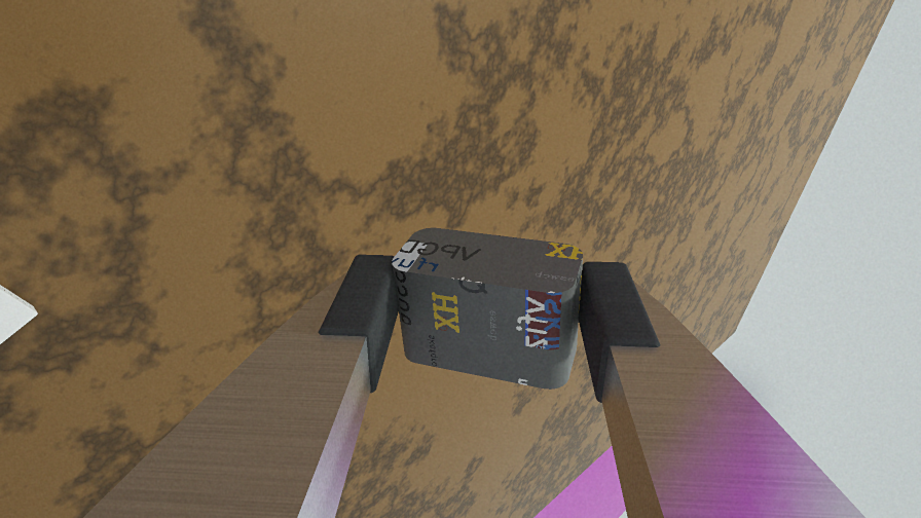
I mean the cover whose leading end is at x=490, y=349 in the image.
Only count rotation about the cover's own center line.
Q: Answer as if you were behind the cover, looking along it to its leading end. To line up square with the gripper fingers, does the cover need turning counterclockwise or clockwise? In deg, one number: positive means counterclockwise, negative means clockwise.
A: 16
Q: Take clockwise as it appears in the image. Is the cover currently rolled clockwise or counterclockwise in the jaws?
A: clockwise
